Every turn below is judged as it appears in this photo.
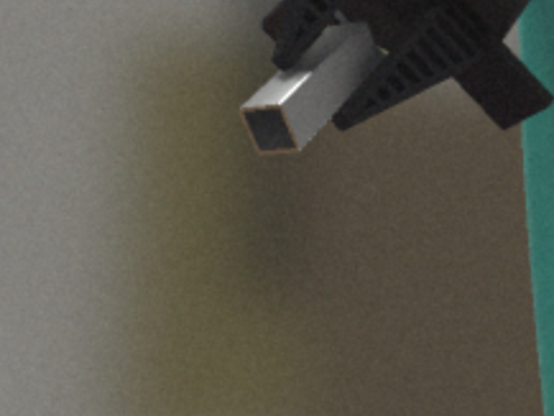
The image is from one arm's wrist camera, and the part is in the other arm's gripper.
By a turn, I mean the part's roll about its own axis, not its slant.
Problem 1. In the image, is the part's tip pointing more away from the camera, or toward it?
toward

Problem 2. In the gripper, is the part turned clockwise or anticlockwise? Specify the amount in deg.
25° clockwise

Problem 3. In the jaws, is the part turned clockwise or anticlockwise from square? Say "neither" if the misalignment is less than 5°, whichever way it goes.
clockwise
